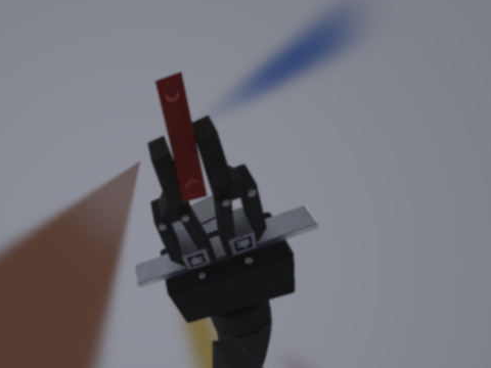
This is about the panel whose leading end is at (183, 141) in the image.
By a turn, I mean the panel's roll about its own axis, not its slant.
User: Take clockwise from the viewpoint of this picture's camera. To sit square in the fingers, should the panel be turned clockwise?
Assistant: no
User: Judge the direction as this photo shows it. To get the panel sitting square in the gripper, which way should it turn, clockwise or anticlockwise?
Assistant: anticlockwise
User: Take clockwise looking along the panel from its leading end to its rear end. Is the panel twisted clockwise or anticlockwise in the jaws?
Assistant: clockwise
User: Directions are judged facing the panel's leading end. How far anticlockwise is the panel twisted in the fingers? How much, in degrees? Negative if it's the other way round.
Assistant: -7
